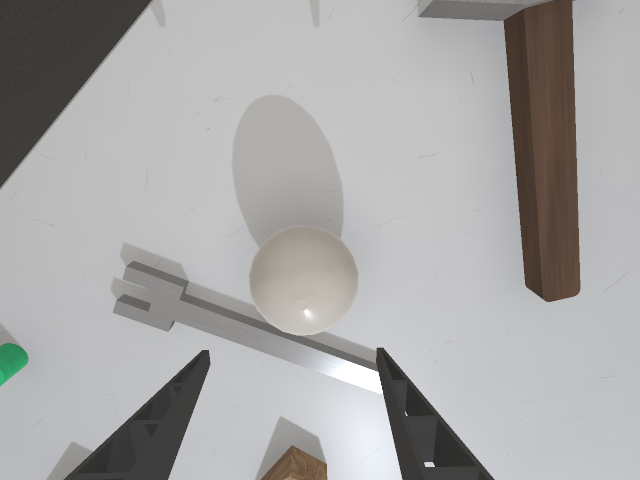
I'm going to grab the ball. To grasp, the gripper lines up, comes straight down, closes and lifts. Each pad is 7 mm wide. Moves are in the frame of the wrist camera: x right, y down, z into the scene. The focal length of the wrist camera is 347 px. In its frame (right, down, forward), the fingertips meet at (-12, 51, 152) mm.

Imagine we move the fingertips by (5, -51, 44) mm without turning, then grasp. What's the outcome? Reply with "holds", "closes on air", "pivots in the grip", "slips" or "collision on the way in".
slips

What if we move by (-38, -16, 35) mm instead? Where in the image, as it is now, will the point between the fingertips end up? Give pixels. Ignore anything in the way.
(228, 305)

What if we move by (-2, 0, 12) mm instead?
(291, 347)

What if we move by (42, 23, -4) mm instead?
(390, 413)

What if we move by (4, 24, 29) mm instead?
(305, 383)
